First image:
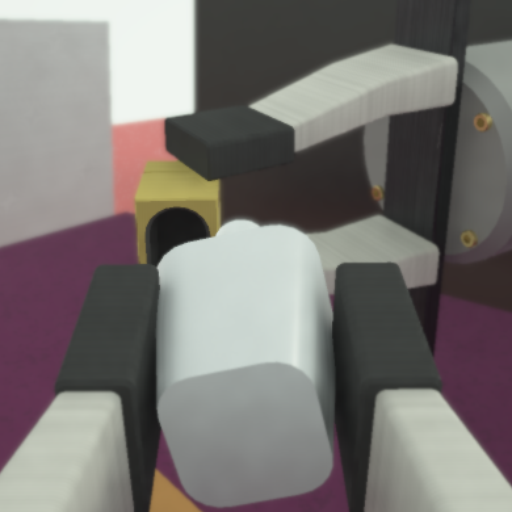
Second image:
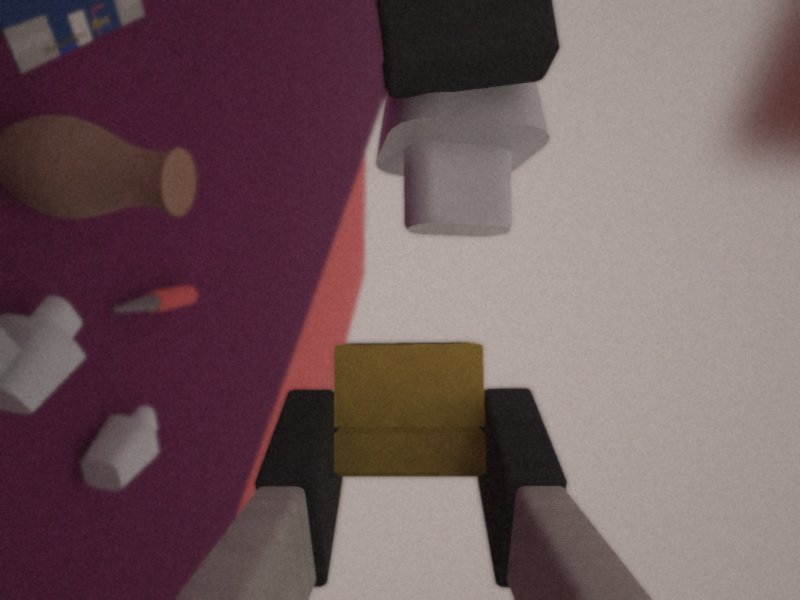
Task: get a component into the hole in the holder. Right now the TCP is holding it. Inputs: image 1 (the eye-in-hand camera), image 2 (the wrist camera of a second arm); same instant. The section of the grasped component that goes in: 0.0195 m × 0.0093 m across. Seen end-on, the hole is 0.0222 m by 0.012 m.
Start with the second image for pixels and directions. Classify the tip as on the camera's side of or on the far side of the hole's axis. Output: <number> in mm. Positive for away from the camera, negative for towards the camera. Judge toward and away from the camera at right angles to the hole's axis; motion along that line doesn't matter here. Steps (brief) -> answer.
The second image: tip at [459, 230], hole at [408, 343]
The first image: tip at [247, 266], hole at [178, 258]
Let g be the gap along the axis, d the offset away from the second image's camera, and s the offset to the right in the second image
s ≈ 9.8 mm
In the second image it looks 19.5 mm out along the axis: 1.0 g + 0.03 d = 19.5
In the first image it looks 12.3 mm across the axis (right is positive): -0.99 d - 0.12 s = 12.3
Solving: g = 19.9 mm, d = -13.6 mm
=> -13.6

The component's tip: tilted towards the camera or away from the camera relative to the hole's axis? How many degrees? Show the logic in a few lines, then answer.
Tip at [459, 230]
20 mm back along its center line: [456, 121]
If it were straight, that would be at [456, 119]
The difference has a component of 1.7 px away from the camera
At about 2.39 px/mm, that's 1.7 / 2.39 = 0.7 mm
Its tail end leans asin(0.7 / 20) = 2° that way, so its tip points towards the camera
=> towards, 2 degrees

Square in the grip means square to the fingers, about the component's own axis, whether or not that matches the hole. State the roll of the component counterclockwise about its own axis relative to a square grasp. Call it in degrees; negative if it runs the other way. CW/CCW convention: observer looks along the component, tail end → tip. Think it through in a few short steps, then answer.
Across its tip, its midline runs from [408, 228] to [507, 232]
Square in the fingers, that would run from [406, 231] to [511, 229]
So it's rolled about 13° counterclockwise
=> 13

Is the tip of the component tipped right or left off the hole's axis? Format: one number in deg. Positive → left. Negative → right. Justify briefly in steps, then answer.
Tip at [459, 230]
20 mm back along its center line: [456, 121]
If it were straight, that would be at [456, 119]
The difference has a component of 0.1 px left
At about 5.64 px/mm, that's 0.1 / 5.64 = 0.0 mm
Its tail end leans asin(0.0 / 20) = 0° that way
=> 0

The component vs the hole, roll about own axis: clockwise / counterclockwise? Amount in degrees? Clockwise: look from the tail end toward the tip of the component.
counterclockwise, 13 degrees

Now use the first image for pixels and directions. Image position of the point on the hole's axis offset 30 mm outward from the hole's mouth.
[166, 346]

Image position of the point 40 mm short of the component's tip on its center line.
[246, 434]

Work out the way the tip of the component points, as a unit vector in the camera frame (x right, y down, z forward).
[0.01, -0.33, 0.95]

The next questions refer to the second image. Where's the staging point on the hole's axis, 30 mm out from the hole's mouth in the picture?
[406, 196]

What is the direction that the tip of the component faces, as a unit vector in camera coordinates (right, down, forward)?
[0.01, 0.99, -0.11]

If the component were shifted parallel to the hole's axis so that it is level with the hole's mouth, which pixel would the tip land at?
[461, 345]

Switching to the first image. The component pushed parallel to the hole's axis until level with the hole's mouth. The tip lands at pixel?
[245, 217]
